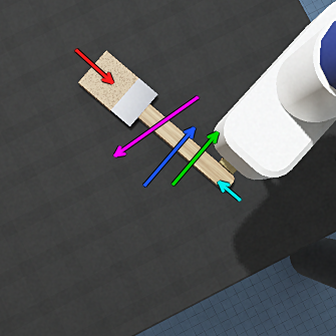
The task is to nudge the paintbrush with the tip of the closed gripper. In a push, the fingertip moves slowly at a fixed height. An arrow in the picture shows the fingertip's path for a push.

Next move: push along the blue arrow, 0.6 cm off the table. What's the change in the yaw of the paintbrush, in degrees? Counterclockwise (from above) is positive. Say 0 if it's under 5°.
22
